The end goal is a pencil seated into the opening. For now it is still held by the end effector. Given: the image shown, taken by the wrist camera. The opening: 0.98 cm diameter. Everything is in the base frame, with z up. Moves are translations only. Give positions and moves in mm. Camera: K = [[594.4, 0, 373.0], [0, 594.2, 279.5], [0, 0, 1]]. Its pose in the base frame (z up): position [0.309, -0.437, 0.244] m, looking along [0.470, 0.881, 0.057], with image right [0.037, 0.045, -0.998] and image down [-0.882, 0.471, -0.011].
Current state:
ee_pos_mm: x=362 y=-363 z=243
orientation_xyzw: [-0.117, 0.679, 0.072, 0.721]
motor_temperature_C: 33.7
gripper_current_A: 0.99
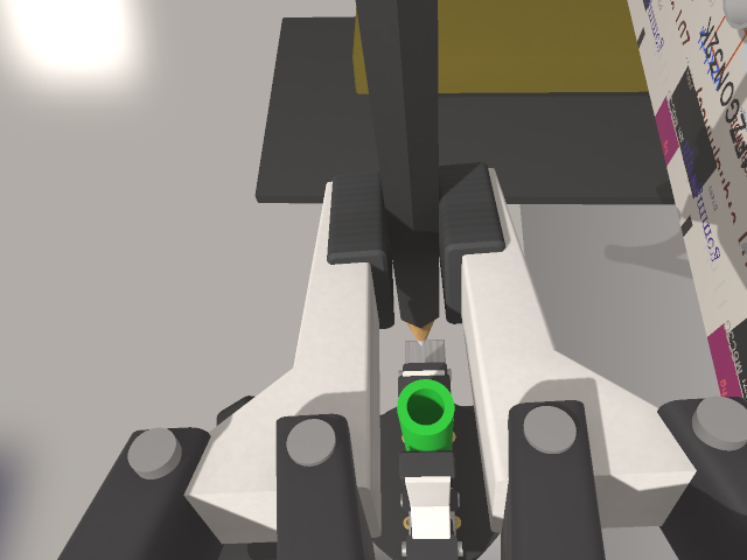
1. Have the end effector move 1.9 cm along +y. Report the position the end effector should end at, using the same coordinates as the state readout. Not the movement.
x=362 y=-344 z=243
